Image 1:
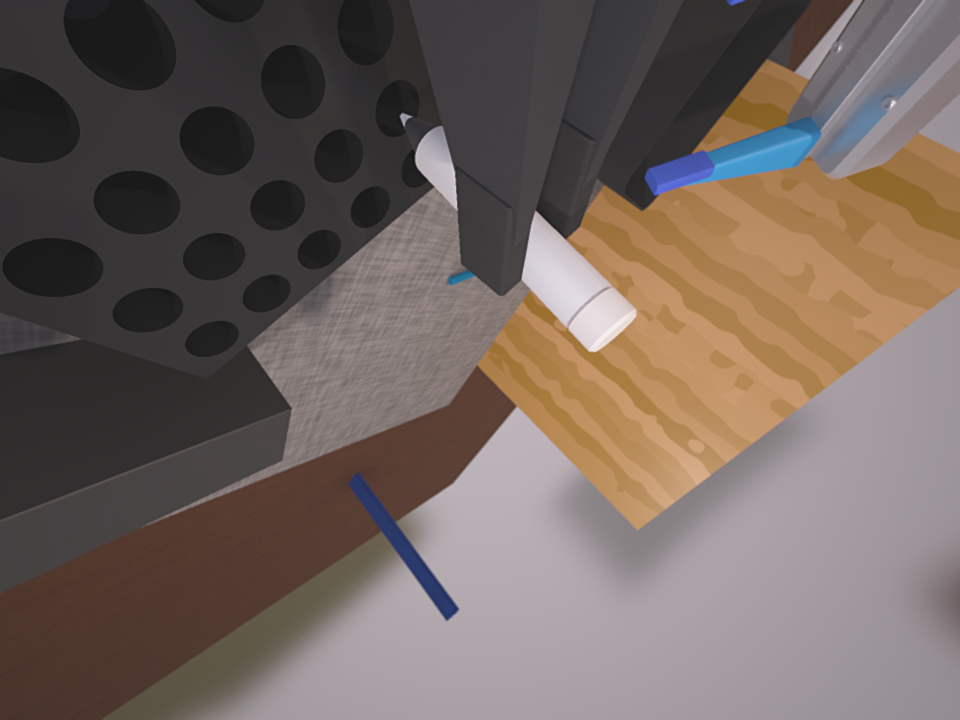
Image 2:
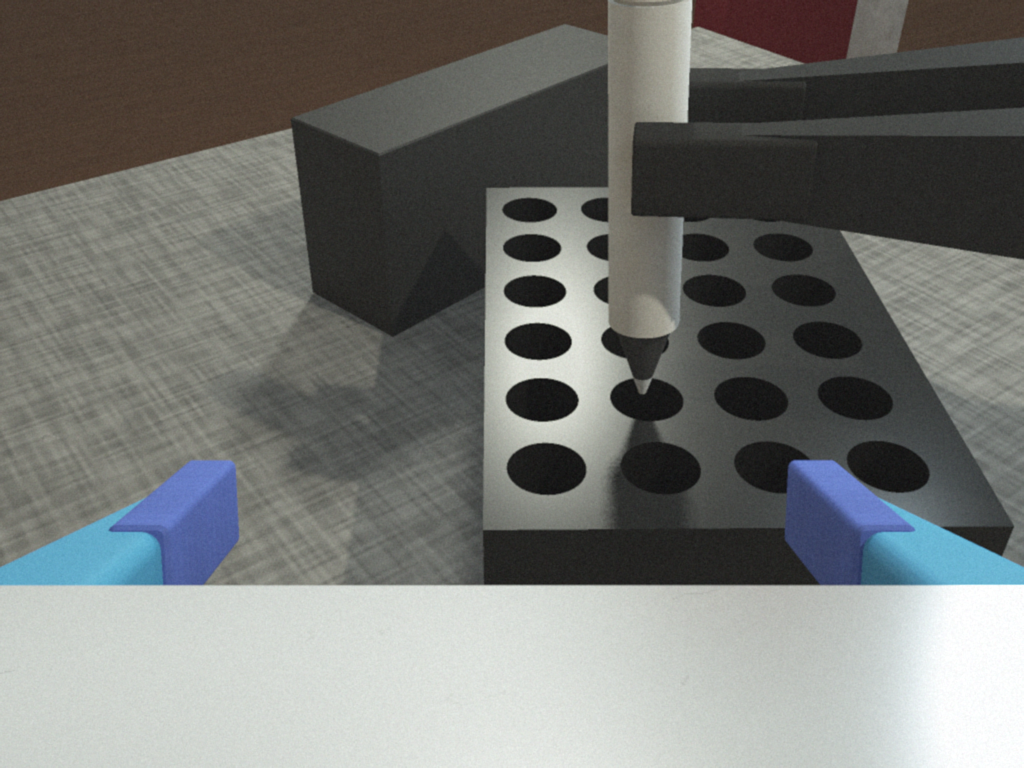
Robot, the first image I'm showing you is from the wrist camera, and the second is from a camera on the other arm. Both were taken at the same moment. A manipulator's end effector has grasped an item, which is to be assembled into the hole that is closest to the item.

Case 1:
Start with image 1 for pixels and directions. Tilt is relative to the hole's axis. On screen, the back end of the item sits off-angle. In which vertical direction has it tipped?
Down
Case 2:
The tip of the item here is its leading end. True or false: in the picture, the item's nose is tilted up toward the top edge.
True
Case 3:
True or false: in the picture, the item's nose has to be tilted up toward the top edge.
False
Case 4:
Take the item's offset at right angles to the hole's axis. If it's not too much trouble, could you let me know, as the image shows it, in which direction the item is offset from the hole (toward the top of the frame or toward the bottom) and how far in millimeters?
Toward the bottom of the frame, 0.6 mm
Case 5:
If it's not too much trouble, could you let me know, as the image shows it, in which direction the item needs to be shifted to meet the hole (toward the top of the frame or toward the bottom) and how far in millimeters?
Toward the top of the frame, 0.6 mm
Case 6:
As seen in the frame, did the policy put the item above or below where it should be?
Below
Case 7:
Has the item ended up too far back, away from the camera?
Yes
